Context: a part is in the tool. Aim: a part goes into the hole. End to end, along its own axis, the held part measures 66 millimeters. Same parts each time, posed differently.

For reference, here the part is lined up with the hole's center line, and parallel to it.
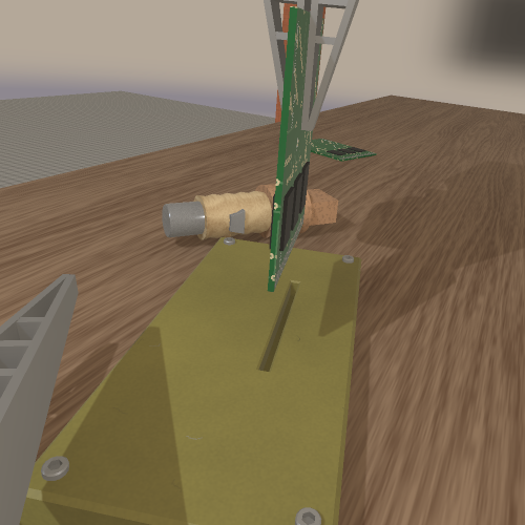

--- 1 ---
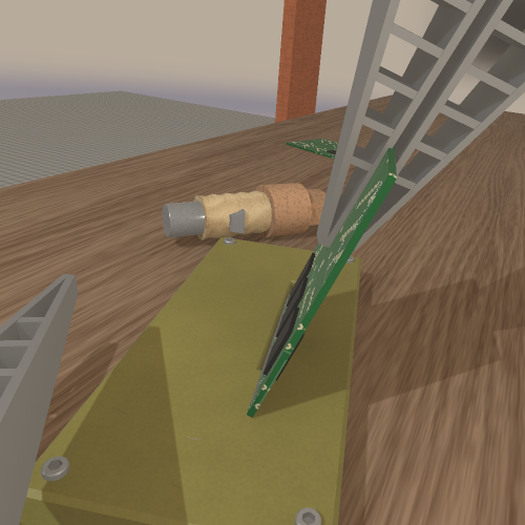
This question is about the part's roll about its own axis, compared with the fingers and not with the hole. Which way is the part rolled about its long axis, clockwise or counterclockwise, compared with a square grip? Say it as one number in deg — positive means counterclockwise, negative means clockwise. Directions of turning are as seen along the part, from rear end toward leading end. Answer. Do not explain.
-14
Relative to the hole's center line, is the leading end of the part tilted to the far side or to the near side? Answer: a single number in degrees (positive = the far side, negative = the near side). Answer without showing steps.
+6
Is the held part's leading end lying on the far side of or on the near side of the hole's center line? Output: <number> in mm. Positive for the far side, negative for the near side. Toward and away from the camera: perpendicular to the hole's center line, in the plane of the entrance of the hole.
-18.0
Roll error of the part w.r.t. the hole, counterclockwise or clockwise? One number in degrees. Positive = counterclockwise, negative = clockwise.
0
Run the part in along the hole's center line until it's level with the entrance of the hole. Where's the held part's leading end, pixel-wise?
(271, 353)
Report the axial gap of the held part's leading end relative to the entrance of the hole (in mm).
1.6

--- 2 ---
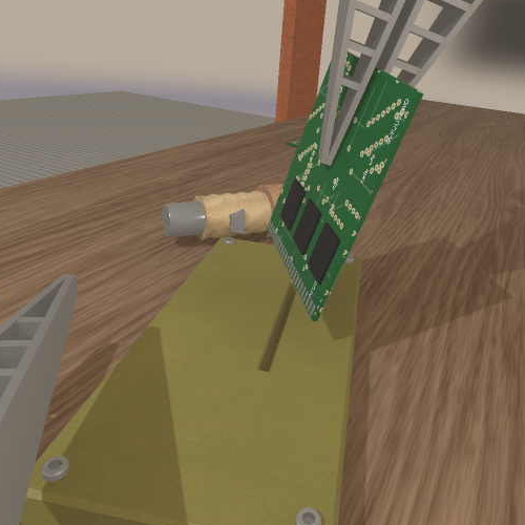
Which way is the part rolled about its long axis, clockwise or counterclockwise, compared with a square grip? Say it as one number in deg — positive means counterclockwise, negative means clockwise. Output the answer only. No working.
+12
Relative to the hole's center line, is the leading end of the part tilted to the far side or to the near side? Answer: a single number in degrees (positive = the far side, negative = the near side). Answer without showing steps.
+3
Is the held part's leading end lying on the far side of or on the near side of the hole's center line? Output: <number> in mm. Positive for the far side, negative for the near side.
+6.0
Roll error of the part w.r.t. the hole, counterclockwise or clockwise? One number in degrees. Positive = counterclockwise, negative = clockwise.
+29
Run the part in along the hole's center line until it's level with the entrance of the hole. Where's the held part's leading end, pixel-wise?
(284, 308)
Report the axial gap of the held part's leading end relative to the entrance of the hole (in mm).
14.2

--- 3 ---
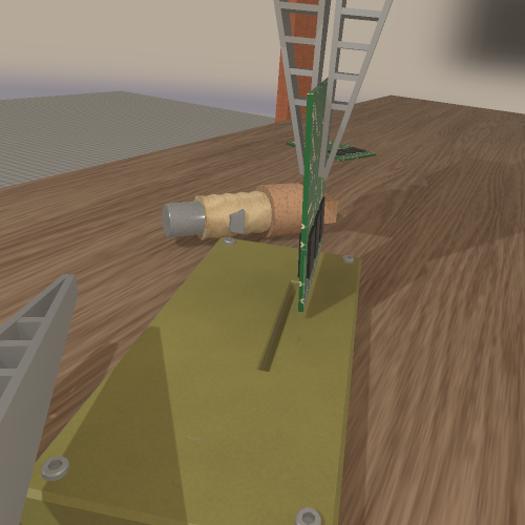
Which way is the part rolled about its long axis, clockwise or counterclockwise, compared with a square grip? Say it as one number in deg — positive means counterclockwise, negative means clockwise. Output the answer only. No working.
0
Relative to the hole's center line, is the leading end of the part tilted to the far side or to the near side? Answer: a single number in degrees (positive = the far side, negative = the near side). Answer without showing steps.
+1
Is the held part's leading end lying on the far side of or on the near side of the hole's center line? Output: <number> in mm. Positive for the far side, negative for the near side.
+23.3
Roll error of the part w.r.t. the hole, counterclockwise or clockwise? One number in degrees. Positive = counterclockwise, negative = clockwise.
0
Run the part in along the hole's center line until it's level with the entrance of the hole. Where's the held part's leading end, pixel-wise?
(310, 285)
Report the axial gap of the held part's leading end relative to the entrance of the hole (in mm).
4.2

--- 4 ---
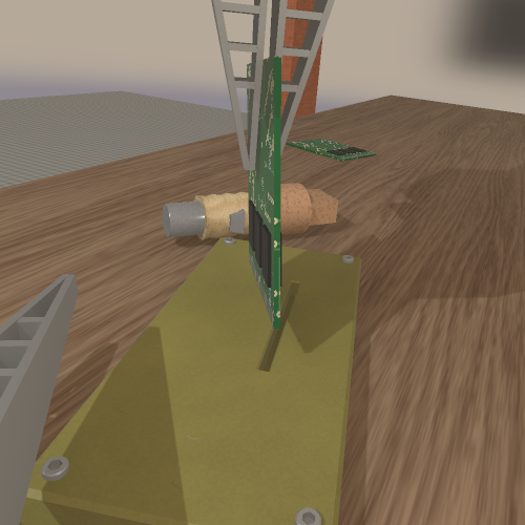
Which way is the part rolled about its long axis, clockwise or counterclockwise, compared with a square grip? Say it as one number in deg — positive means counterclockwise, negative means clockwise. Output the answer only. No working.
+1
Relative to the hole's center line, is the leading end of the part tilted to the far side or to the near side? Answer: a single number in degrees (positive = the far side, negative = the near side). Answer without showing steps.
-5
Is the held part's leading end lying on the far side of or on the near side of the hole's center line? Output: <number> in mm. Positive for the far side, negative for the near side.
-1.9
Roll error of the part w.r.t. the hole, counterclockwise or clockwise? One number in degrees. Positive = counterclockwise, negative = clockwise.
+22
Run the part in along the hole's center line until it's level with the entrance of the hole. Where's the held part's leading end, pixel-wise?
(259, 320)
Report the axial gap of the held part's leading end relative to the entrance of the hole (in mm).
10.6

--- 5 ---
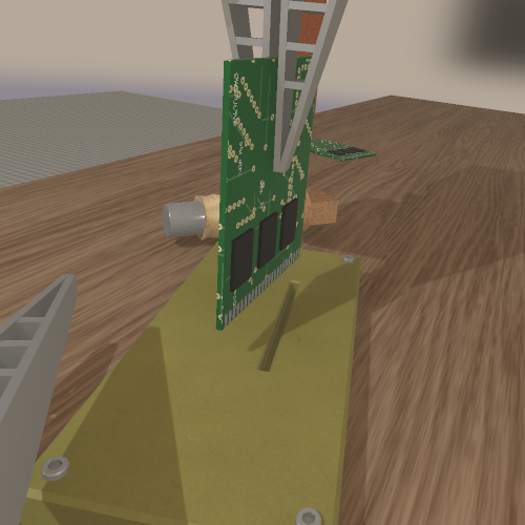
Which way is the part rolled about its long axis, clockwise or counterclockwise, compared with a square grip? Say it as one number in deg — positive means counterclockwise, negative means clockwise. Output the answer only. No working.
-9
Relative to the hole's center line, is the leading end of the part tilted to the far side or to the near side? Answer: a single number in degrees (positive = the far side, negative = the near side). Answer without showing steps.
+1
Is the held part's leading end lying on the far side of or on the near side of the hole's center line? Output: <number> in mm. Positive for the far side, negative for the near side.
-2.9
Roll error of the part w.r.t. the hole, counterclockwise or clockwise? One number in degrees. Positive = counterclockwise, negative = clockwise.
-15
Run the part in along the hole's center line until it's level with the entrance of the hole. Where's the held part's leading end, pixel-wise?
(261, 322)
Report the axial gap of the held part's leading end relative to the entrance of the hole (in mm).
11.9

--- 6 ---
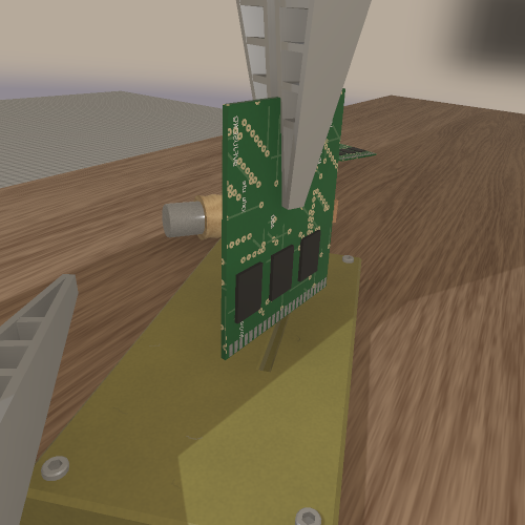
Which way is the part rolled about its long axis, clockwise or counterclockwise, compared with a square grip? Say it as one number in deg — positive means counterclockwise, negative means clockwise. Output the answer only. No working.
+19
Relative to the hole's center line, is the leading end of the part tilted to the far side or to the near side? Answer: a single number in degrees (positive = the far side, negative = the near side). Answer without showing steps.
+2
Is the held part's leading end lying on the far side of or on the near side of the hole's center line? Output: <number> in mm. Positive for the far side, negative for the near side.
-5.1
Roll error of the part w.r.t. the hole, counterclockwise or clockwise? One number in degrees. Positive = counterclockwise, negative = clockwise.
-26
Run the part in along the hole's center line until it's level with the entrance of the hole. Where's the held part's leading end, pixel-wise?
(279, 327)
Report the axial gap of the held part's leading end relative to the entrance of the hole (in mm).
3.4

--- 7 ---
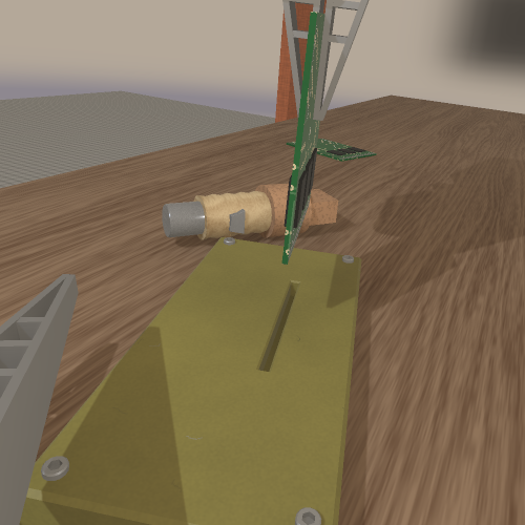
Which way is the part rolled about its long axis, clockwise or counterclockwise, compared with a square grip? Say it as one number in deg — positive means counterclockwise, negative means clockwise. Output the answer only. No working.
0
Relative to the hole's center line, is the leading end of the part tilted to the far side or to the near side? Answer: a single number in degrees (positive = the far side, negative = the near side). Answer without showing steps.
+2
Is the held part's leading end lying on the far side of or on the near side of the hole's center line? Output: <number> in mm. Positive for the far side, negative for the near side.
+15.8
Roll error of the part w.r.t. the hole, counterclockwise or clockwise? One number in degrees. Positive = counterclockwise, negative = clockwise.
+1
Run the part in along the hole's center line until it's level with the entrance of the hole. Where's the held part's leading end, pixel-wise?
(291, 293)
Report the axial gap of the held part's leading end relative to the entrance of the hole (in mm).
23.5
